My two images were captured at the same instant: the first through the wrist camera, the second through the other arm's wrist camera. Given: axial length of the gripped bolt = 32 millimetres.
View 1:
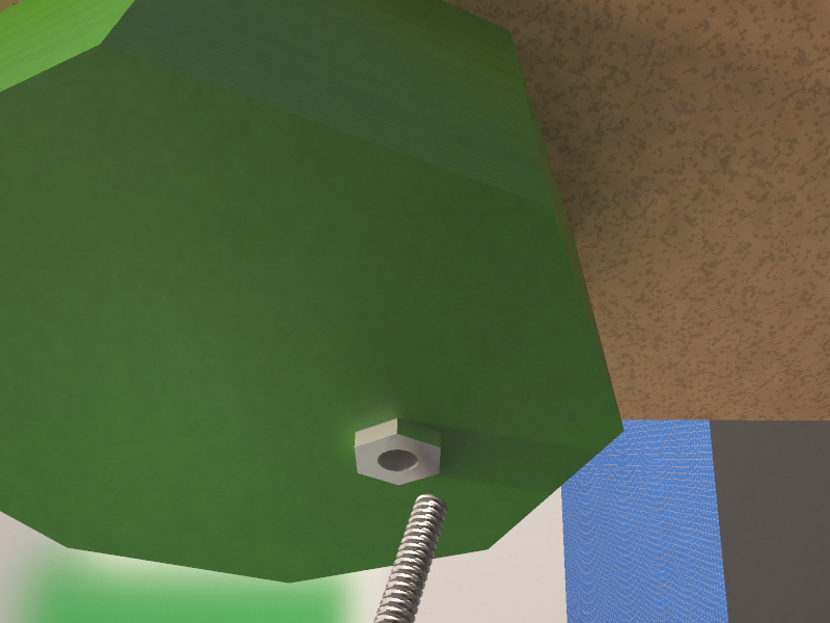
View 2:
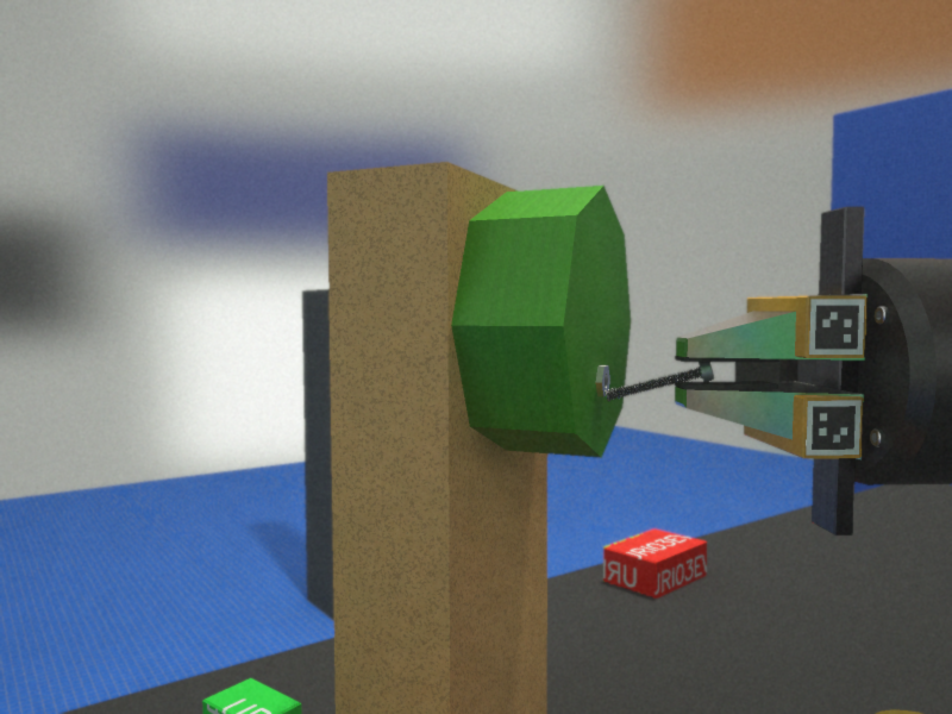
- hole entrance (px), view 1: (397, 460)
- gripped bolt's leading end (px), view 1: (431, 504)
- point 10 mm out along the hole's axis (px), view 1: (395, 547)
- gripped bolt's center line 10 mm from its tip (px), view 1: (408, 577)
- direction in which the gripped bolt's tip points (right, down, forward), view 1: [0.27, -0.54, 0.80]
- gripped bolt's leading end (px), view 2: (606, 396)
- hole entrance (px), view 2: (606, 381)
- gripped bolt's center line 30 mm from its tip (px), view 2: (705, 371)
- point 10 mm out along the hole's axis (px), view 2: (638, 382)
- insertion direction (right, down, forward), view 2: [-0.92, -0.02, 0.40]
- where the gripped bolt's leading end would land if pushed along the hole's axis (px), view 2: (600, 395)
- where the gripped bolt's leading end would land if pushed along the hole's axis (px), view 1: (431, 491)
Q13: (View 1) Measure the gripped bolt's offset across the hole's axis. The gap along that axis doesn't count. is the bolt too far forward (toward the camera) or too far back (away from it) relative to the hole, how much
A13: too far back, 7 mm
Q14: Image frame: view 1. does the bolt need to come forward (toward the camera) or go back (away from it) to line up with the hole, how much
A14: forward, 7 mm
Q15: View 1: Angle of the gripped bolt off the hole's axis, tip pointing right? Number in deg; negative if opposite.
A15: +15
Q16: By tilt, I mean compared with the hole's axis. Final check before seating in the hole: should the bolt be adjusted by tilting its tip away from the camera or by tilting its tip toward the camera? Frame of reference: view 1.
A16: It should be adjusted by tilting its tip 12° toward the camera.
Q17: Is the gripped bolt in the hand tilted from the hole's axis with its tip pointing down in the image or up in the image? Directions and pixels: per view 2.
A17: down
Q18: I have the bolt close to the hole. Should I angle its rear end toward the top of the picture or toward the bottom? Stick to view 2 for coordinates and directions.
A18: Bottom
